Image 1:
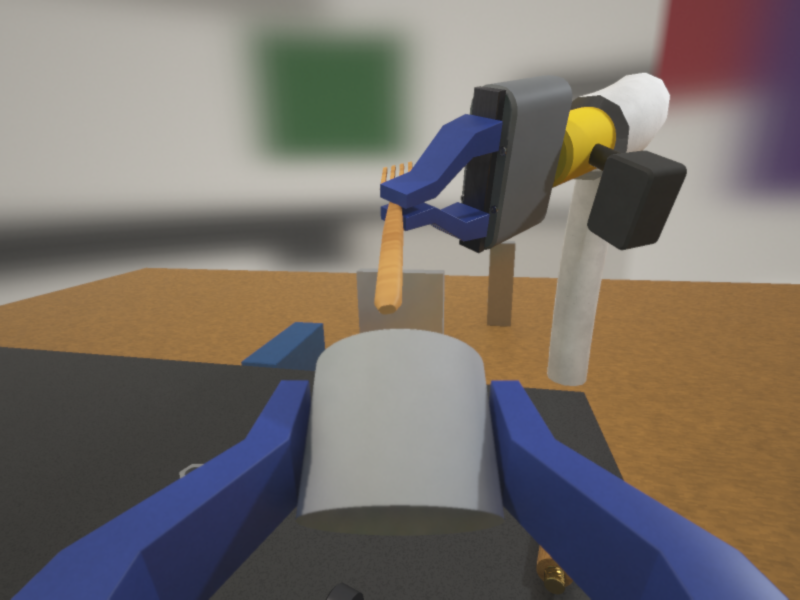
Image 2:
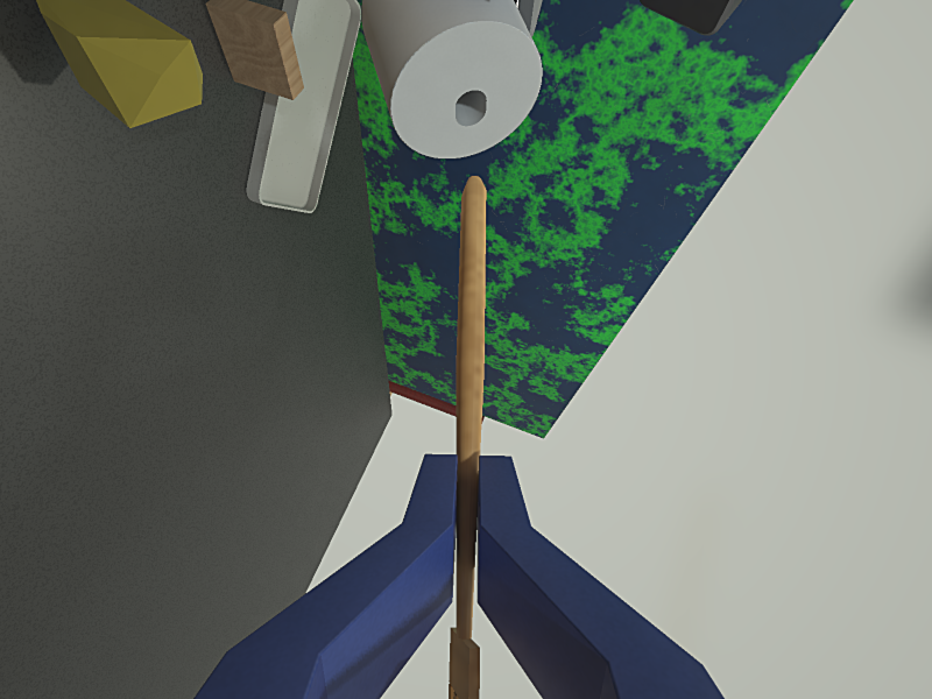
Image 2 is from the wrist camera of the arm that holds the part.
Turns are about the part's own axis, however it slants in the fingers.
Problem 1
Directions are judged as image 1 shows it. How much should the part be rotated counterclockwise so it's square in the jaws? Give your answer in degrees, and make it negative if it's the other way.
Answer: -13

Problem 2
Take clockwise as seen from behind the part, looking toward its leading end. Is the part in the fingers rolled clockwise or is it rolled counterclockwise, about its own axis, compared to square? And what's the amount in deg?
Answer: clockwise, 13 degrees

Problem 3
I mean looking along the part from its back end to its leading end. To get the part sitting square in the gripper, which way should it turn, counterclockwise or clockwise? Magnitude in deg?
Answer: counterclockwise, 13 degrees

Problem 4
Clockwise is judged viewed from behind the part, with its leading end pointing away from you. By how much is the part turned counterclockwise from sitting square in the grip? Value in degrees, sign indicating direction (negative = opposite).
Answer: -13
